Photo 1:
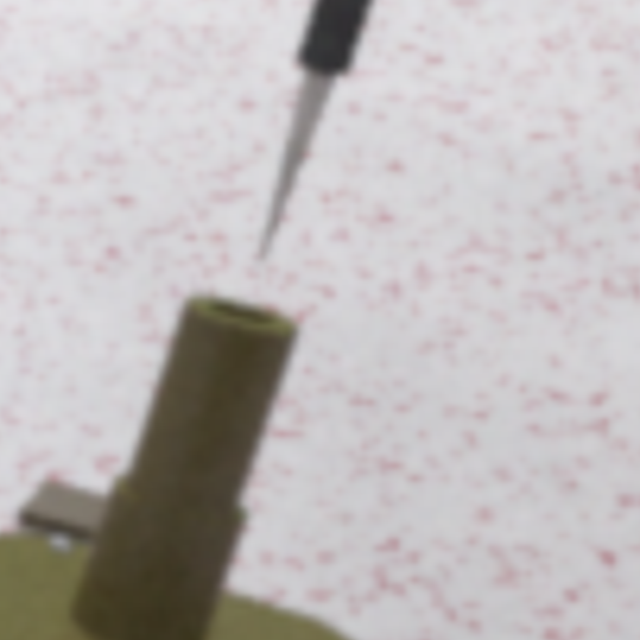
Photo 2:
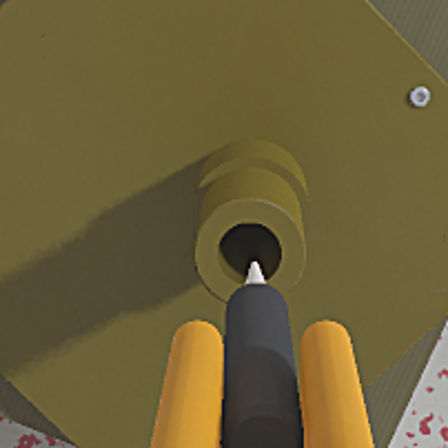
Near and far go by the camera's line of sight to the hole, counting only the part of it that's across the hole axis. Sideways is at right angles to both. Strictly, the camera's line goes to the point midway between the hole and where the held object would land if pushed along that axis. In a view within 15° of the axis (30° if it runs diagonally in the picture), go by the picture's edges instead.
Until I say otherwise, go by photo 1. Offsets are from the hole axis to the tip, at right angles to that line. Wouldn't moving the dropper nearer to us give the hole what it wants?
Yes
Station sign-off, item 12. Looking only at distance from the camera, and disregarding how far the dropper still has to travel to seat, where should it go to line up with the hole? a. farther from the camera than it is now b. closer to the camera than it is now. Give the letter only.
b
